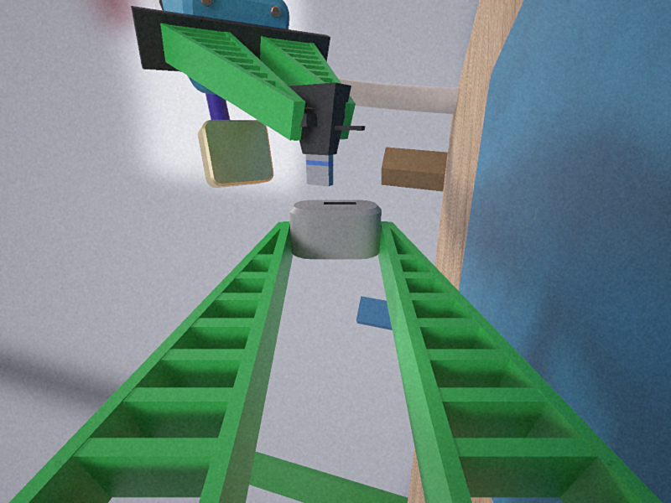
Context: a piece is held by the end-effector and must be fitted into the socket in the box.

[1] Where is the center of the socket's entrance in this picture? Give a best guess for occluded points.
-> (339, 203)
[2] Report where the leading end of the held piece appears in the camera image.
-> (320, 184)
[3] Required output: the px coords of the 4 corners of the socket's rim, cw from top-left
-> (323, 201), (355, 201), (356, 204), (323, 204)
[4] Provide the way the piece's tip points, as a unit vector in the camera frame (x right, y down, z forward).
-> [0.00, 0.93, 0.37]
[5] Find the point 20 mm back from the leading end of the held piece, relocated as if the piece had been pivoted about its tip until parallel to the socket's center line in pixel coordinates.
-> (319, 129)
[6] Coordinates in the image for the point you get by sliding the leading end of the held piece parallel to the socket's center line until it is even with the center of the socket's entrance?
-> (320, 191)
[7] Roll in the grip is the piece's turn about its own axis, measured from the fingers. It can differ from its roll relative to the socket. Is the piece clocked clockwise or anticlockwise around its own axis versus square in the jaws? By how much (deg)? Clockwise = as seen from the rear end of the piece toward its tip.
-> 28° anticlockwise
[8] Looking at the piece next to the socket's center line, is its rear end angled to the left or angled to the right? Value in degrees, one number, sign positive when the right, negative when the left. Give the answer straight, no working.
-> 0
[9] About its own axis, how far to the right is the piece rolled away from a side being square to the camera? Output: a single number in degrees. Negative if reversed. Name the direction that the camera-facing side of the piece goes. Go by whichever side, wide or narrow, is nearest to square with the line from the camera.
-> -35
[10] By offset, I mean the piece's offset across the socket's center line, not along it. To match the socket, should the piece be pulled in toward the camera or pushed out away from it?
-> Pulled in
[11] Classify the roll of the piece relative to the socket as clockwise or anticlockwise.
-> clockwise
